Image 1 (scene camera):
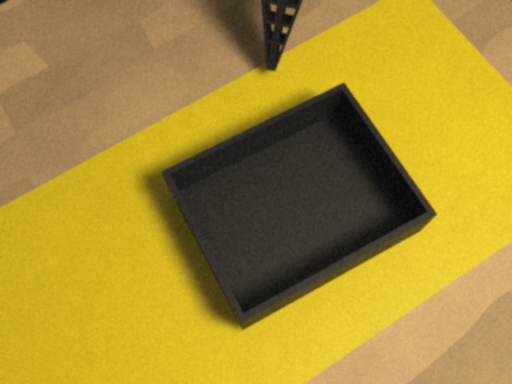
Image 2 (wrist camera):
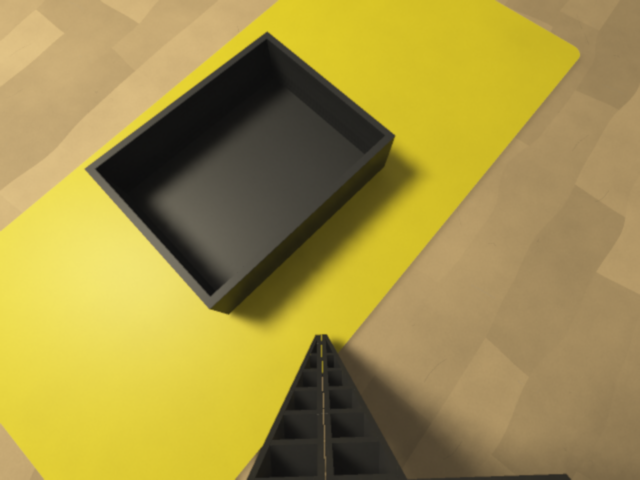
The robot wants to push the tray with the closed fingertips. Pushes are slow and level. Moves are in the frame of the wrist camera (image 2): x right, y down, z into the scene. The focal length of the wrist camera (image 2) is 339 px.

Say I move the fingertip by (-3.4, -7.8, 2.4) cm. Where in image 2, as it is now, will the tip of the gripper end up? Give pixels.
(264, 204)

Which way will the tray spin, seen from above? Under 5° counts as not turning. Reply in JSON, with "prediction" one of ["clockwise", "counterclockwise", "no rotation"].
{"prediction": "no rotation"}

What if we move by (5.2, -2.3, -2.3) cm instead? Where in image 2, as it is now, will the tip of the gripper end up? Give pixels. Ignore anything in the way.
(433, 313)
